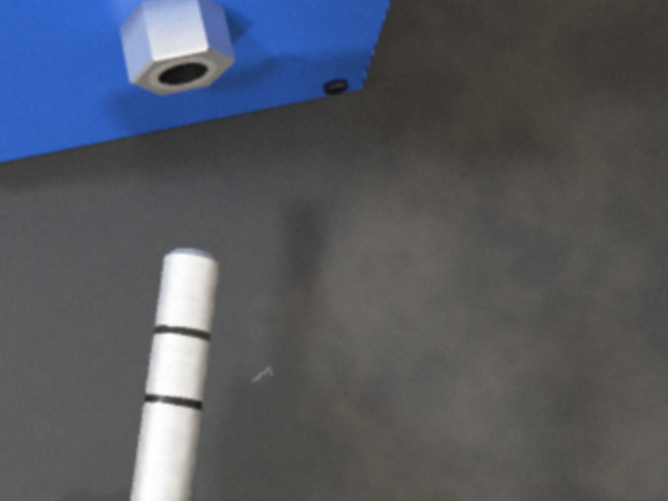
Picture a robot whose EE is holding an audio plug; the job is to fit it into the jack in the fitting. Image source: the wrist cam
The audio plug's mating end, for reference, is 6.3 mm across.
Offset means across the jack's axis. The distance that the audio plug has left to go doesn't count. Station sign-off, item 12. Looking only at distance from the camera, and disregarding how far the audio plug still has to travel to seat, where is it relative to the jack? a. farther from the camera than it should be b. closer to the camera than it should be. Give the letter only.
b
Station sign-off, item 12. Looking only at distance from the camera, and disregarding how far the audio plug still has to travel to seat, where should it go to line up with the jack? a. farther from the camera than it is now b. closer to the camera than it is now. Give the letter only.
a
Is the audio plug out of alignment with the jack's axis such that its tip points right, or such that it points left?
right
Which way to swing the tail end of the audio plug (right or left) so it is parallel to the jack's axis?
right
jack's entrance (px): (183, 73)
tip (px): (192, 253)
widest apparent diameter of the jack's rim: 51 px
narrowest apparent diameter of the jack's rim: 21 px
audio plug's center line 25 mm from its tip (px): (163, 478)
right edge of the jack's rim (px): (208, 68)
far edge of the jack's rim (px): (184, 83)
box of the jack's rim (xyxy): [157, 62, 208, 85]
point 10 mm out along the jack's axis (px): (198, 144)
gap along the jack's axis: 25 mm
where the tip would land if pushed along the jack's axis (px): (152, 58)
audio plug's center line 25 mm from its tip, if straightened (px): (238, 476)
